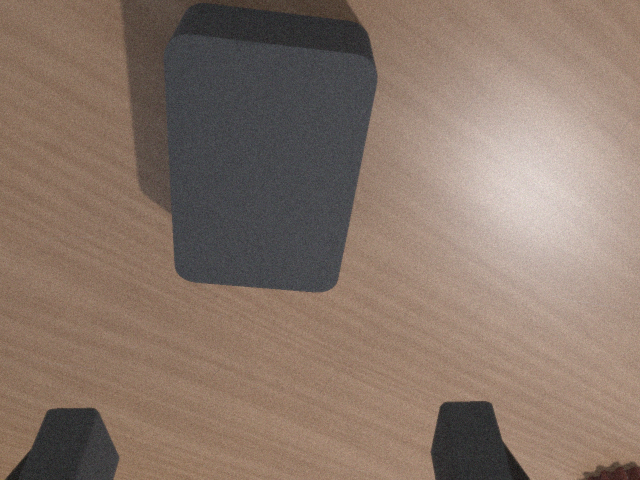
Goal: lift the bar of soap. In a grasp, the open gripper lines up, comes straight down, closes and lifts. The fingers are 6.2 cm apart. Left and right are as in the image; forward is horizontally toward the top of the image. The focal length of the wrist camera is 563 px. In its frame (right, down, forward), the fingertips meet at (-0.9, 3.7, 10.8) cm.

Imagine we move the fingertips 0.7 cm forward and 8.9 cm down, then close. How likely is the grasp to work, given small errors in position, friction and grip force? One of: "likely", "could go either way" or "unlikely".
unlikely
